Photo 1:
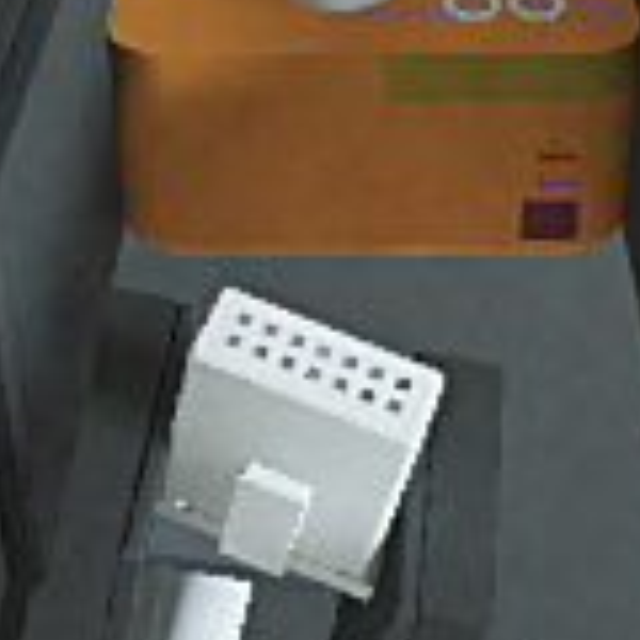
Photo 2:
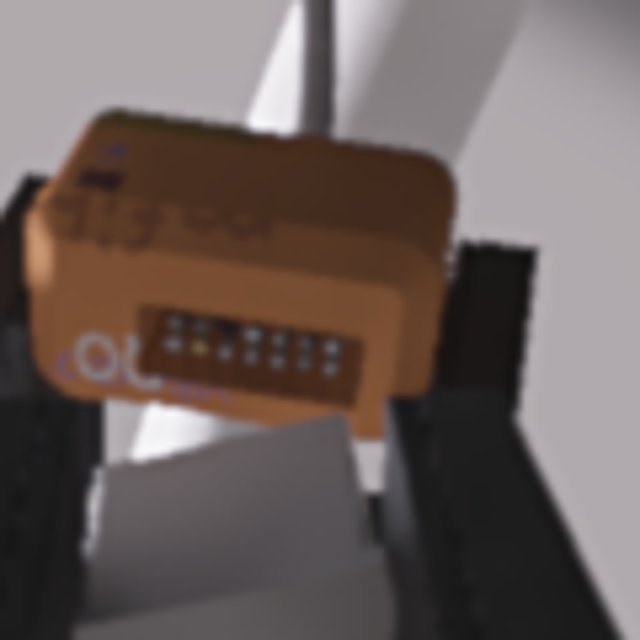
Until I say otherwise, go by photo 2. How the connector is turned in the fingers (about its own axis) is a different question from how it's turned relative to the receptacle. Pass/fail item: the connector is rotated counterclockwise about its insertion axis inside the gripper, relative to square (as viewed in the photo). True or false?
True

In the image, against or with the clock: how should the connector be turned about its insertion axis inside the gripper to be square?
with the clock

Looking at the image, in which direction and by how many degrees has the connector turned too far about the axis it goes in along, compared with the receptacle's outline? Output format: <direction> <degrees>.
counterclockwise 17

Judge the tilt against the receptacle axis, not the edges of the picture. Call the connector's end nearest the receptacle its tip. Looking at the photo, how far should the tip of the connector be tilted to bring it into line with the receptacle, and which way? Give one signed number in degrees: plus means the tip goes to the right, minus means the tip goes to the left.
9°

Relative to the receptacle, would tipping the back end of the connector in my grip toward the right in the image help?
No

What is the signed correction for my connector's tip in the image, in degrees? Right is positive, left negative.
9°

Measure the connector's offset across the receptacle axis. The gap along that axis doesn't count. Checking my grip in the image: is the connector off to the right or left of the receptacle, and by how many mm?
Right, 1.7 mm

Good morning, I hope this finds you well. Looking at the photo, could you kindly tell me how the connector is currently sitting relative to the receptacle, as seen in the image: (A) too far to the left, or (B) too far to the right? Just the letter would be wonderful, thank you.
B

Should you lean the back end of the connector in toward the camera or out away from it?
away

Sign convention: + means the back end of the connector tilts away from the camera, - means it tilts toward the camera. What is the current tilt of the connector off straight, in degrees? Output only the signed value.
-15
